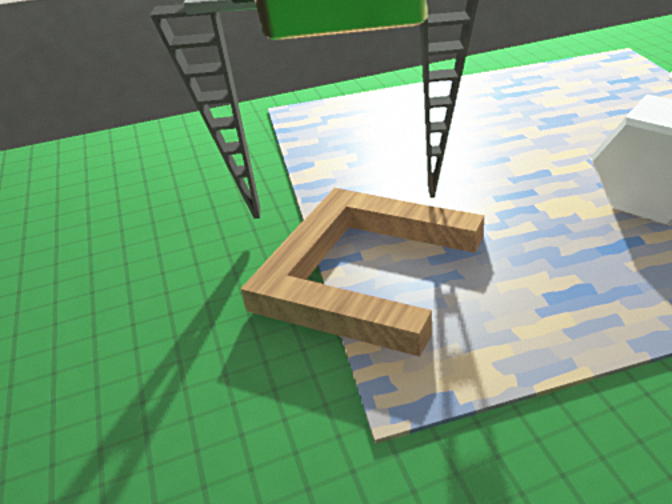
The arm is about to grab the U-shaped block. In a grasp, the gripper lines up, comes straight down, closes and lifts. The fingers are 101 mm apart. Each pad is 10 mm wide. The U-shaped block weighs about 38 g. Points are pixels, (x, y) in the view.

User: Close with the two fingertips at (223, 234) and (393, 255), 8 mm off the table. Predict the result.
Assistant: It's held firmly, and lifts cleanly.
